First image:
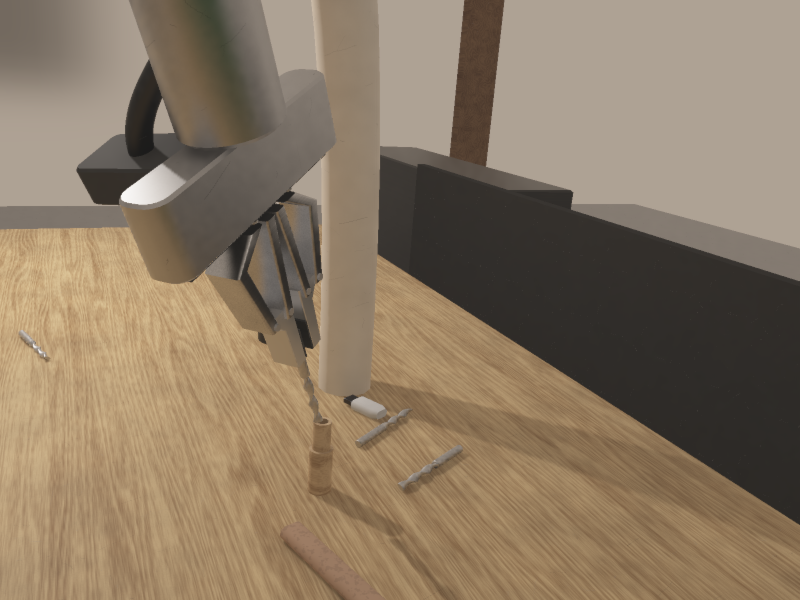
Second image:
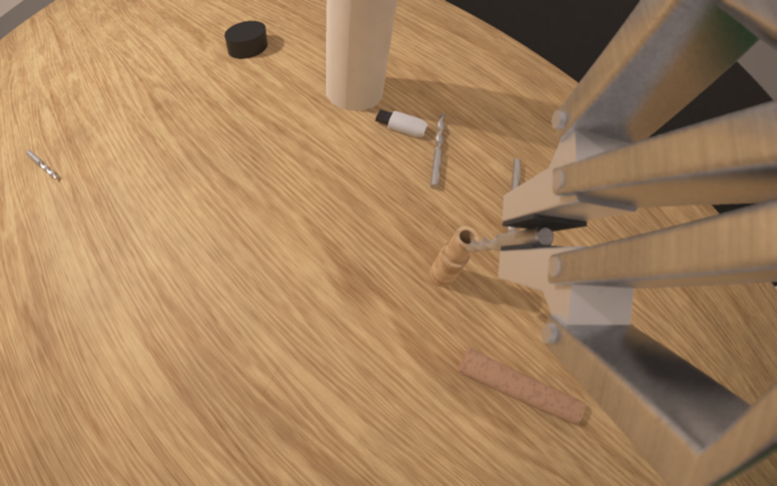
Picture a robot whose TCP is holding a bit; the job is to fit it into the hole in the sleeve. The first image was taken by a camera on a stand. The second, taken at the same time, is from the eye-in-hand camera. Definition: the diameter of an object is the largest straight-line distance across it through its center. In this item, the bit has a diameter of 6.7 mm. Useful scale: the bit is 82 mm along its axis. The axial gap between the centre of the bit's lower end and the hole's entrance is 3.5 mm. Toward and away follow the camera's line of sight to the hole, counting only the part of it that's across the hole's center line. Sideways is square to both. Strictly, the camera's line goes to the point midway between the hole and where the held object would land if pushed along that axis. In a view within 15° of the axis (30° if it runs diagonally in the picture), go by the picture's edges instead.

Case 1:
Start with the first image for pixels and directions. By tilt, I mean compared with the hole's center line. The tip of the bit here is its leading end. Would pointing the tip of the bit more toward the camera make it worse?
No

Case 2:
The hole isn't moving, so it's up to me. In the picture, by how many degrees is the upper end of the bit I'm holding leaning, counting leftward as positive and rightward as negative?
13°

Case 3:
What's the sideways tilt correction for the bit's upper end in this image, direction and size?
Right, 13°

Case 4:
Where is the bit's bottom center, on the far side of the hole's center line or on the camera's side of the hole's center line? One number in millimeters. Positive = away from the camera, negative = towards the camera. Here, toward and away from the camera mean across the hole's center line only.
-7

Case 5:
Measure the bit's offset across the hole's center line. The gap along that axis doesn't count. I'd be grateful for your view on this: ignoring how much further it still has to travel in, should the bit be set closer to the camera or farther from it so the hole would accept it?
farther
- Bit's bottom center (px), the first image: (318, 420)
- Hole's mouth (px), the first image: (322, 421)
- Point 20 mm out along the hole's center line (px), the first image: (323, 395)
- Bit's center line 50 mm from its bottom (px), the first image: (303, 369)
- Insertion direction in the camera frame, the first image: [-0.08, 0.95, 0.30]
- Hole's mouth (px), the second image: (467, 236)
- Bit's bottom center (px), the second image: (471, 246)
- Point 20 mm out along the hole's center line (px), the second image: (479, 218)
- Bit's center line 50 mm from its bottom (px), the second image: (507, 241)
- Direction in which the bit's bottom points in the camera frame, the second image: [-0.06, 0.04, 1.00]
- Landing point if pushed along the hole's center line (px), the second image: (469, 248)
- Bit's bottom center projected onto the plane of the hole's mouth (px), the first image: (318, 425)

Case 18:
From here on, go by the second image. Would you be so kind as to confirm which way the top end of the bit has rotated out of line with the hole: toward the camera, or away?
Toward
